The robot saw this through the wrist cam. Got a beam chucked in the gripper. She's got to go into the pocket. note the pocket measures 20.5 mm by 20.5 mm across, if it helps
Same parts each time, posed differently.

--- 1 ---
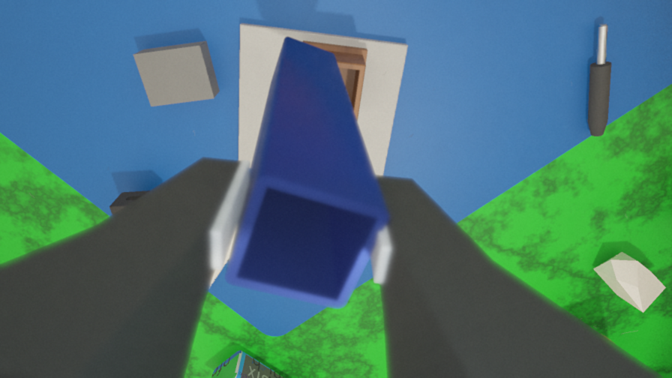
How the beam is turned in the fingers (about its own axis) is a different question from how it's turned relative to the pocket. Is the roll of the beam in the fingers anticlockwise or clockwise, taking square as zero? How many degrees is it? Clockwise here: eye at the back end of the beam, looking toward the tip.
14 degrees clockwise
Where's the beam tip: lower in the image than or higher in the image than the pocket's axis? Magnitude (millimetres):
11 mm higher
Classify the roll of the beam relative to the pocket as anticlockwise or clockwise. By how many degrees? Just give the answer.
14 degrees clockwise
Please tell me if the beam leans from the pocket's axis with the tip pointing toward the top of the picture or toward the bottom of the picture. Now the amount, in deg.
0 degrees

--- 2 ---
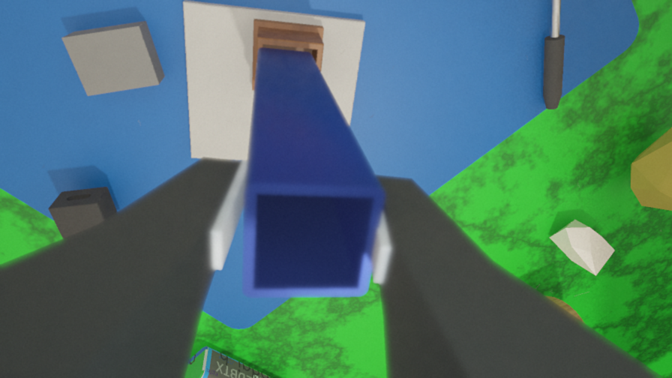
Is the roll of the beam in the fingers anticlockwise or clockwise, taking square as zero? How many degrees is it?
0 degrees
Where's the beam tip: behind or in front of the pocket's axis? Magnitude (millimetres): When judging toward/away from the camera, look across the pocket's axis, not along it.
0 mm
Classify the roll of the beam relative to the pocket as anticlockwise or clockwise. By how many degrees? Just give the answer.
0 degrees
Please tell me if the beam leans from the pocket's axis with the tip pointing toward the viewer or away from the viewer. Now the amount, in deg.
4 degrees away

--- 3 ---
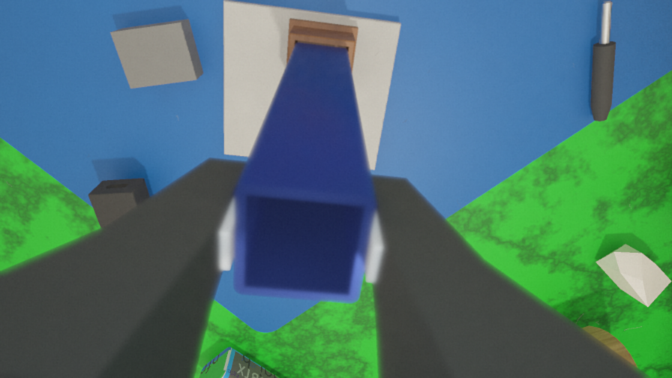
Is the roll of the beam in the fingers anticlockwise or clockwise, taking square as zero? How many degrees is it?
0 degrees
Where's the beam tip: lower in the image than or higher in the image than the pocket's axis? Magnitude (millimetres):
0 mm
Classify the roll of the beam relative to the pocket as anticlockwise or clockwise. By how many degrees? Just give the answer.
0 degrees
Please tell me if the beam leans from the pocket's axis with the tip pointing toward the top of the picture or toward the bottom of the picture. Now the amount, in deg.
0 degrees

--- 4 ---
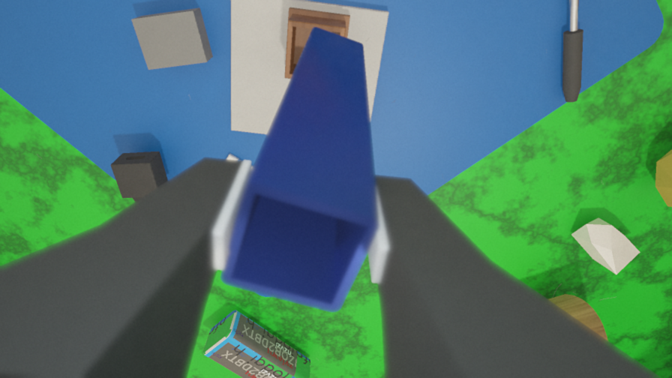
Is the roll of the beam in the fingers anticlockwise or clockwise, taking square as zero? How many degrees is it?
12 degrees clockwise
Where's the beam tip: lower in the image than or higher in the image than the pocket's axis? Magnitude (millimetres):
3 mm higher
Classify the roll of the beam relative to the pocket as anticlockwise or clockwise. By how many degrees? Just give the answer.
12 degrees clockwise
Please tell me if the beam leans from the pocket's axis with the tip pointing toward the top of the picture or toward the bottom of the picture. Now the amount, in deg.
2 degrees up
